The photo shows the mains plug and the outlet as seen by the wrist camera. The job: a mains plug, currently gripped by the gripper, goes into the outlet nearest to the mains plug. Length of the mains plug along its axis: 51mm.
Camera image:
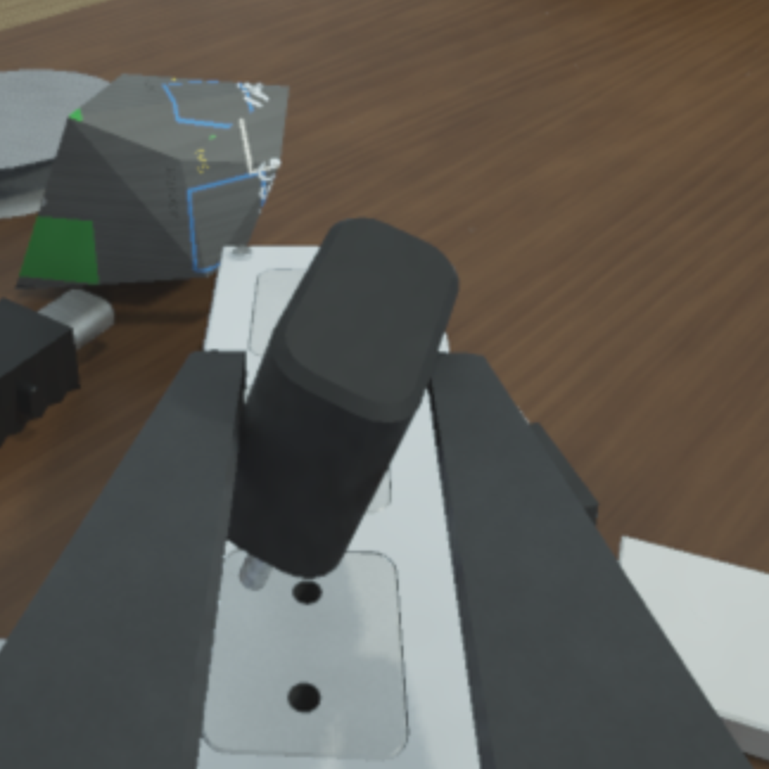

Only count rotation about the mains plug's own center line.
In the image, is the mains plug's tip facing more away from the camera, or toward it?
away

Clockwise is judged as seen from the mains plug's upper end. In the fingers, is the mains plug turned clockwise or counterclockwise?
clockwise
